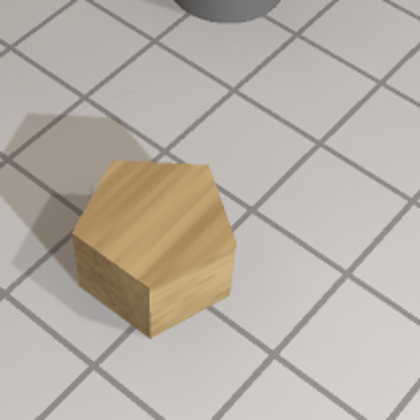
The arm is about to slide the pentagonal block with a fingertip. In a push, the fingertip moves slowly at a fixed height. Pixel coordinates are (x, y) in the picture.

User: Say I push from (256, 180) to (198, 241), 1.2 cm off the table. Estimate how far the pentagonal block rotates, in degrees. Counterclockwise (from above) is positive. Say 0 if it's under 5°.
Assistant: -20
